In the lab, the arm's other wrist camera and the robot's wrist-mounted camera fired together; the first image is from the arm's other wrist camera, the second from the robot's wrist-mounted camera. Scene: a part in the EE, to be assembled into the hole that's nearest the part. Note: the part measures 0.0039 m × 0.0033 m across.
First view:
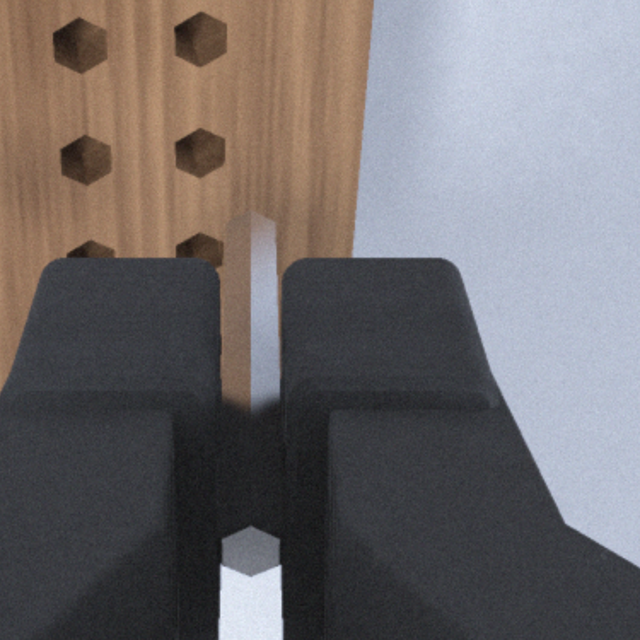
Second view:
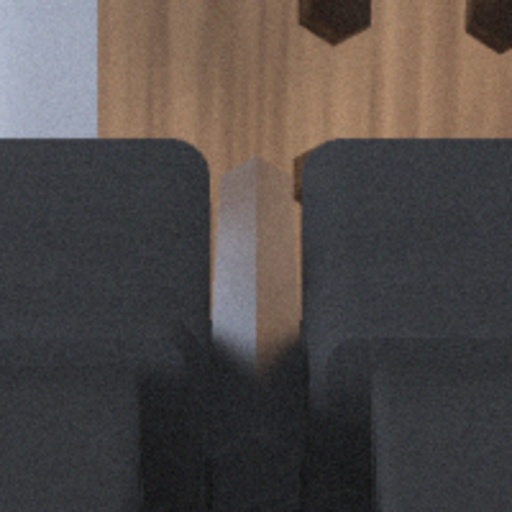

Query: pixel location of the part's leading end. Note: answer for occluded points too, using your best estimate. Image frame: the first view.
(250, 233)
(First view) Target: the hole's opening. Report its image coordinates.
(200, 153)
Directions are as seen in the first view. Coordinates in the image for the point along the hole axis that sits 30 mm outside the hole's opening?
(273, 415)
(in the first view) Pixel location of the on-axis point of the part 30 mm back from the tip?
(250, 500)
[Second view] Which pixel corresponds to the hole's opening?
(328, 180)
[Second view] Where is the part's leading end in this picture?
(255, 194)
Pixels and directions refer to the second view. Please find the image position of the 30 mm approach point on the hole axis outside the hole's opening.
(221, 319)
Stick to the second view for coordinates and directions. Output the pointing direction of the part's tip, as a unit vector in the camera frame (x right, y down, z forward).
[0.00, -0.39, 0.92]
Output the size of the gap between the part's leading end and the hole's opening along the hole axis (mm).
9.5 mm
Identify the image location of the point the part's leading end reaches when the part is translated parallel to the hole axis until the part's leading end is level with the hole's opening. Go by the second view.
(287, 160)
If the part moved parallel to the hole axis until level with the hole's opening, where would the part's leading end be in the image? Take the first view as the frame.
(229, 162)
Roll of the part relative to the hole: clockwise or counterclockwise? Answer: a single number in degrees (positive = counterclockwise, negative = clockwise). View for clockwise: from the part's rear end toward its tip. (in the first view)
+1
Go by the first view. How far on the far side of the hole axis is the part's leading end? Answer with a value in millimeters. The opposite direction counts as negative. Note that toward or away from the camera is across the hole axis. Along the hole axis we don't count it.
+1.4
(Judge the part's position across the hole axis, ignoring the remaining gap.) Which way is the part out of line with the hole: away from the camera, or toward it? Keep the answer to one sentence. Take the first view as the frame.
It is out of line away from the camera.
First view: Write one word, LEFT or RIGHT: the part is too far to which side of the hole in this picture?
RIGHT
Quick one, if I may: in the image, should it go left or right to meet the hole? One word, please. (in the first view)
left
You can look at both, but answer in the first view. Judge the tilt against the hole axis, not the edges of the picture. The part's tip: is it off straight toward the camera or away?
Away, by 8°.
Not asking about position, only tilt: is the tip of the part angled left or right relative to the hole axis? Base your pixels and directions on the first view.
right
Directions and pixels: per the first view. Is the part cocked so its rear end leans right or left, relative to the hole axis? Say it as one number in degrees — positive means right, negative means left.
-8
